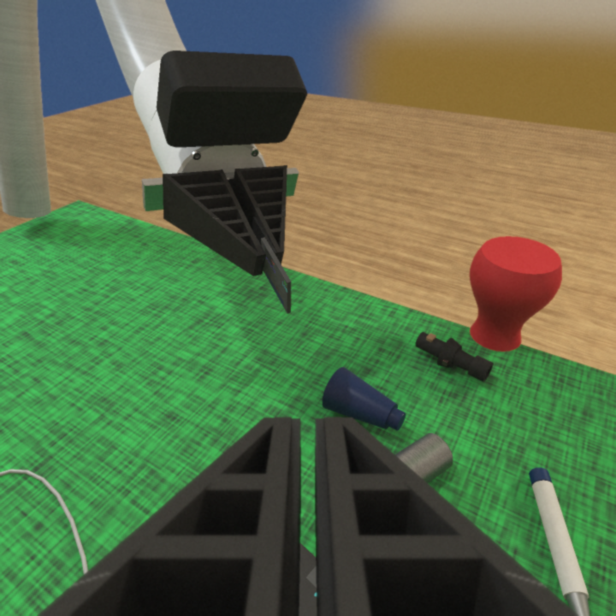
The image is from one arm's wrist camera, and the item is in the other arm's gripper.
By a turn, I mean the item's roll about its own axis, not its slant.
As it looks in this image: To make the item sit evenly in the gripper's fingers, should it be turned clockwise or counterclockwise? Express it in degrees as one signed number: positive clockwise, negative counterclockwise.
12
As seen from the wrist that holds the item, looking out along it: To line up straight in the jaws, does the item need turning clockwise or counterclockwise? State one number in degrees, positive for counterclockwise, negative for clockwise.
12
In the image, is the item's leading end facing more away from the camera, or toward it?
Toward
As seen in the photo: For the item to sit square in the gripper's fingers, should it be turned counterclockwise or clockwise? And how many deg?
Clockwise, 12 degrees
